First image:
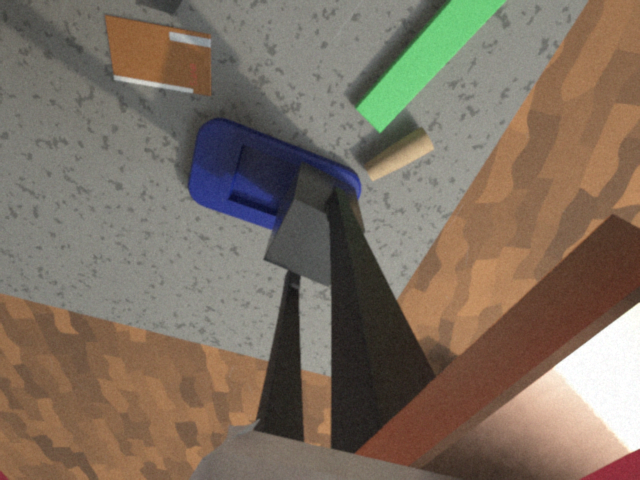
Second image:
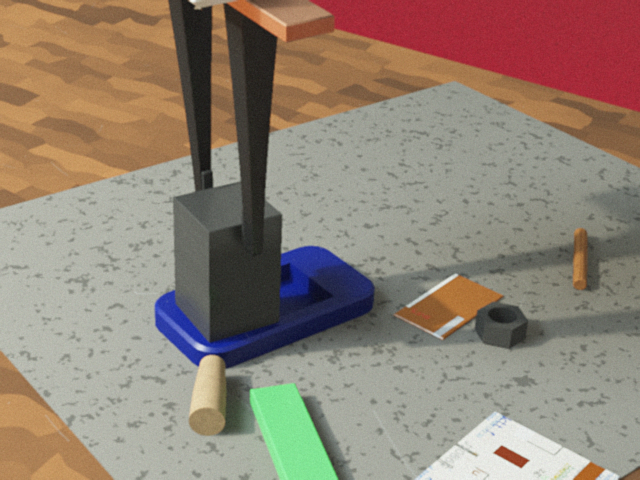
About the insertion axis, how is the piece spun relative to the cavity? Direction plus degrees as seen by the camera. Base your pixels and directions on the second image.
CW 6°

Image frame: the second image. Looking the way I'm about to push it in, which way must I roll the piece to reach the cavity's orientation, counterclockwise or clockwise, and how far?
Counterclockwise, 6°.

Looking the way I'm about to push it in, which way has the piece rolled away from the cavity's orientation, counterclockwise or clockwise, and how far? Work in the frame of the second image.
Clockwise, 6°.

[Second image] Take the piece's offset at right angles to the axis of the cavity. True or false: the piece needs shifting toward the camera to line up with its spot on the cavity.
False

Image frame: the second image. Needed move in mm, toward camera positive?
-18.9 mm

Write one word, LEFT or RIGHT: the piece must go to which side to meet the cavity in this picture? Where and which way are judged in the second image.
RIGHT
